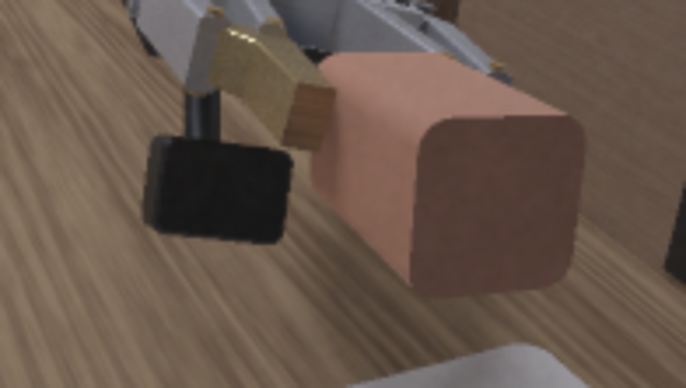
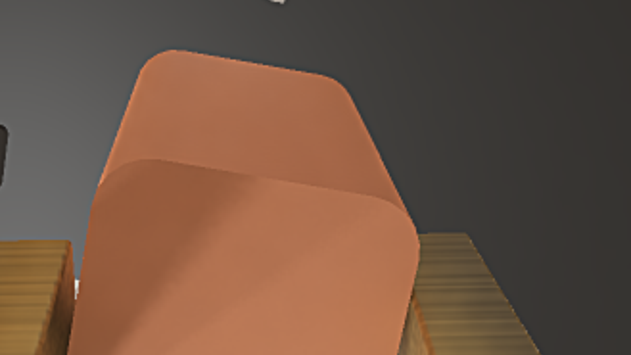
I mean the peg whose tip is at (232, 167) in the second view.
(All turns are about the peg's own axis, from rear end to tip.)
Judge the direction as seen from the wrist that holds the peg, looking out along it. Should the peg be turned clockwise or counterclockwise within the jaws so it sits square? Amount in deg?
Counterclockwise, 11 deg
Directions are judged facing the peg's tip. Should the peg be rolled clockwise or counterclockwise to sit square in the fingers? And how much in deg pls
Clockwise, 11 deg
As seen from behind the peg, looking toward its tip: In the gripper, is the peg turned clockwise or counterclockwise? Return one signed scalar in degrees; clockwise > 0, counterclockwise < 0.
11
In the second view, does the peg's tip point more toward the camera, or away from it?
Away
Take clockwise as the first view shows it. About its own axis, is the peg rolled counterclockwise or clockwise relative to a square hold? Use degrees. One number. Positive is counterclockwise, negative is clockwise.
11
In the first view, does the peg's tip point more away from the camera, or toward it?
Toward
